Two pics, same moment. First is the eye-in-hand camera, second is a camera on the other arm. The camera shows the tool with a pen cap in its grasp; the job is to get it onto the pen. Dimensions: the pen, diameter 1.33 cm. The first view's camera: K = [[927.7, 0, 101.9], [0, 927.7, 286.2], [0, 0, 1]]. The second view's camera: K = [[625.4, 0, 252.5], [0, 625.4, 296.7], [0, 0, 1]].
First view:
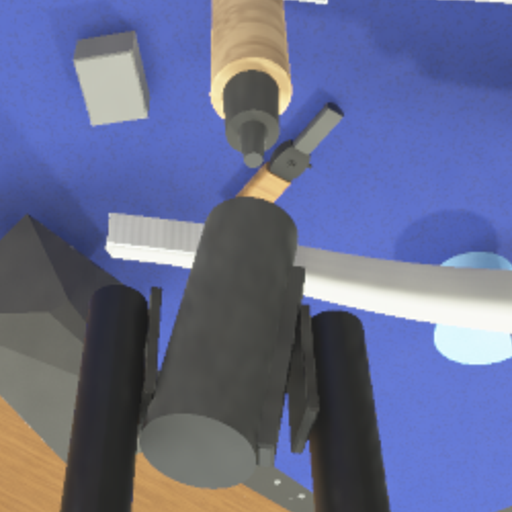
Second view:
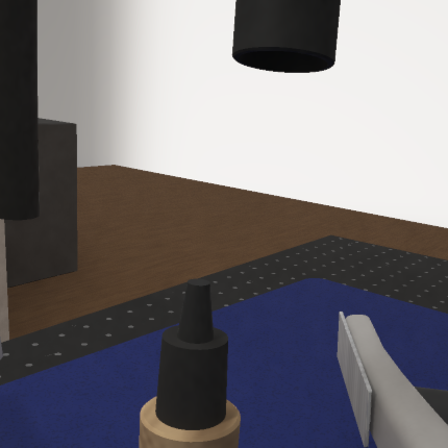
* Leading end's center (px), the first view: (251, 233)
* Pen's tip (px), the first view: (253, 160)
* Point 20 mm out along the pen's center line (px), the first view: (255, 220)
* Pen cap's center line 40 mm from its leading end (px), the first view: (209, 402)
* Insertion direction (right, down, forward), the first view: [0.09, -0.70, 0.71]
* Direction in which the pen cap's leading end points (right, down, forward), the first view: [0.27, -0.67, 0.69]
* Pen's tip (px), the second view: (198, 282)
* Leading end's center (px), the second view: (283, 62)
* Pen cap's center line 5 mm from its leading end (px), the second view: (285, 29)
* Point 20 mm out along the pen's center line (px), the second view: (205, 167)
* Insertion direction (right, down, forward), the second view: [-0.08, 0.94, 0.32]
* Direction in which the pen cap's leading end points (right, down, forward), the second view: [-0.08, 0.99, 0.15]
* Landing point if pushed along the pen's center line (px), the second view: (262, 281)
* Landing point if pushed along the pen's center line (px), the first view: (247, 114)
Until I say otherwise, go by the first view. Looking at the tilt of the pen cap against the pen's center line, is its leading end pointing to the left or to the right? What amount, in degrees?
Right, 10°
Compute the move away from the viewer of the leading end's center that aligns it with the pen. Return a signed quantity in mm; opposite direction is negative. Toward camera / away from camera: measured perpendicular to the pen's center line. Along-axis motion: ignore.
11.9
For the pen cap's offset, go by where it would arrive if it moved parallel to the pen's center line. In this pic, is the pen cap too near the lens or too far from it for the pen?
Too near
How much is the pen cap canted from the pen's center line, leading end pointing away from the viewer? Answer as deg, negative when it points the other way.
2
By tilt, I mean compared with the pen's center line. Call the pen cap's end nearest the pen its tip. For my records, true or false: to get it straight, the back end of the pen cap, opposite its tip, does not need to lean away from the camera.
False
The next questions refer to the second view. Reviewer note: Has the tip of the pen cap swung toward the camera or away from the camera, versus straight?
The tip has swung 10° toward the camera.
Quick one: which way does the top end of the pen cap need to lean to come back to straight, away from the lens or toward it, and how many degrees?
Toward the lens, 10°
